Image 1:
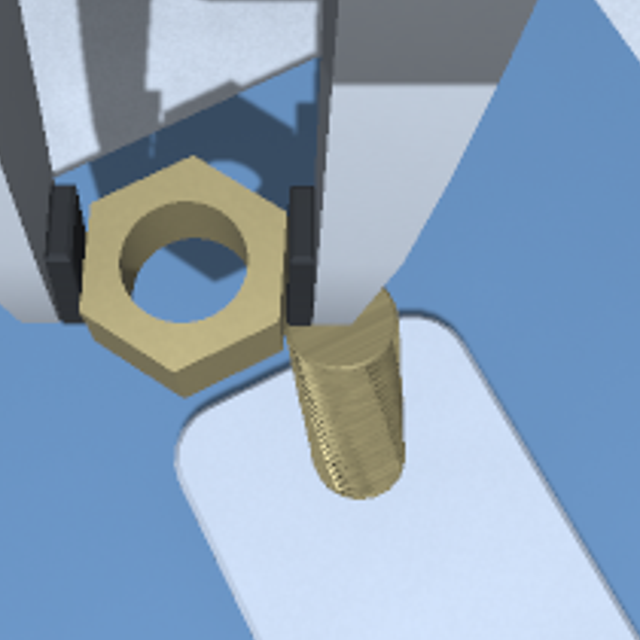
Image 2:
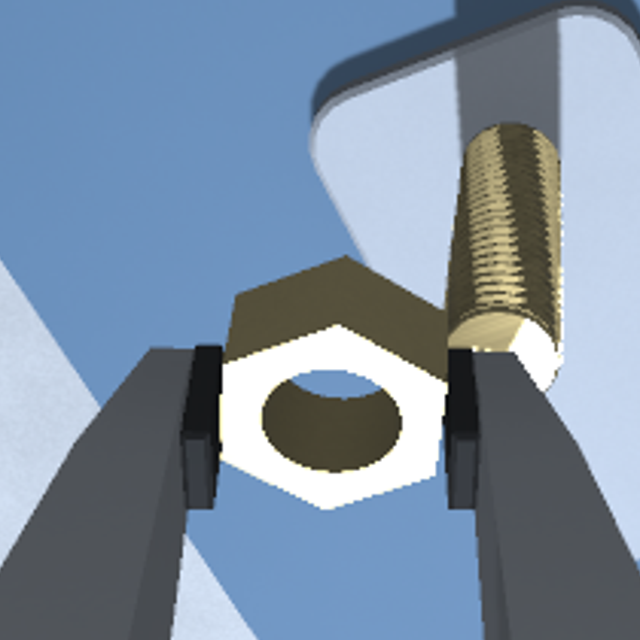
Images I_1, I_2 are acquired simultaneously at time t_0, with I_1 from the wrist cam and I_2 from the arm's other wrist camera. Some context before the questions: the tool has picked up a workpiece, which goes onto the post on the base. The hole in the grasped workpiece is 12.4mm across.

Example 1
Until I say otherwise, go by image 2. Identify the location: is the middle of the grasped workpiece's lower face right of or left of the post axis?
left
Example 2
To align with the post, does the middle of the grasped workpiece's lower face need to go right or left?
right
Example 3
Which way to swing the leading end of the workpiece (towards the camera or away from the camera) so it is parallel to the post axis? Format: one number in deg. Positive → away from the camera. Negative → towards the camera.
7
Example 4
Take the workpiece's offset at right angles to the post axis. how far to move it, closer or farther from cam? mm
farther, 1 mm
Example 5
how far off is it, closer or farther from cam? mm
closer, 1 mm
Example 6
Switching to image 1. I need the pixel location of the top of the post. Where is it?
(340, 317)
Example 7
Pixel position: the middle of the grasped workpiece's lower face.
(193, 294)
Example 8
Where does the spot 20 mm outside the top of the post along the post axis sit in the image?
(328, 226)
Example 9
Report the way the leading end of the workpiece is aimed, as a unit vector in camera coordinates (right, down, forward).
[0.04, 0.31, 0.95]
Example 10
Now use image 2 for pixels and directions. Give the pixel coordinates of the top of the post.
(499, 361)
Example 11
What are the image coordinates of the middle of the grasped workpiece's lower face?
(339, 348)
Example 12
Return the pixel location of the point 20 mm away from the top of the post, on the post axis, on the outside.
(491, 489)
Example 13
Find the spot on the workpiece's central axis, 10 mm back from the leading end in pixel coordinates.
(331, 420)
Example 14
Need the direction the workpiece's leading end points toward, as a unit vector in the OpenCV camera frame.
[-0.02, -0.65, 0.76]
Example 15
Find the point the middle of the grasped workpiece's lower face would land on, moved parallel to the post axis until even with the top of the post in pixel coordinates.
(342, 334)
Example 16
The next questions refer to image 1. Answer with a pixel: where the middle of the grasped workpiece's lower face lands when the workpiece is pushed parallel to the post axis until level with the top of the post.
(196, 305)
